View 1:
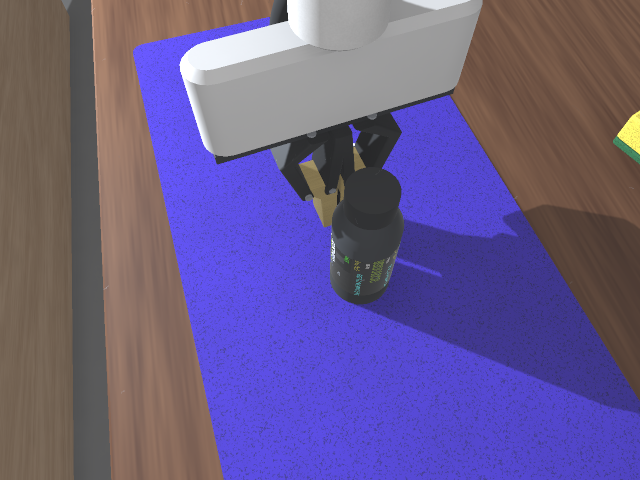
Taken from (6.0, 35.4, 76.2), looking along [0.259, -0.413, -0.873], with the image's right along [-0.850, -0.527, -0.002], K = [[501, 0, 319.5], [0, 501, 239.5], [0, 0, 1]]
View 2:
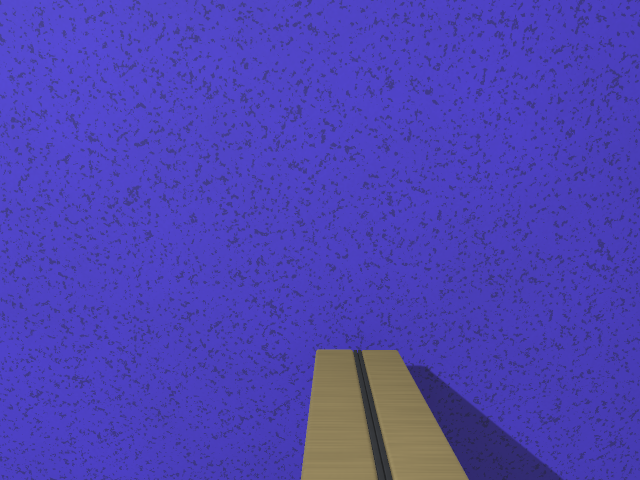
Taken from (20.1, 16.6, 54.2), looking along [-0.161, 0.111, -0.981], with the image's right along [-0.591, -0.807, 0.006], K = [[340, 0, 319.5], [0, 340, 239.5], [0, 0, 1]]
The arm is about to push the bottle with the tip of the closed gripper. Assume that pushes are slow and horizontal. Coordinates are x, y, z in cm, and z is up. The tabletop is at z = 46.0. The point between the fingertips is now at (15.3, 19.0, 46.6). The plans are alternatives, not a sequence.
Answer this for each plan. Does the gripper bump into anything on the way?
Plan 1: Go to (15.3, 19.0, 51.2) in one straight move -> No
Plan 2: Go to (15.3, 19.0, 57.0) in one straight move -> No
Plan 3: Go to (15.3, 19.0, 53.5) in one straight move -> No
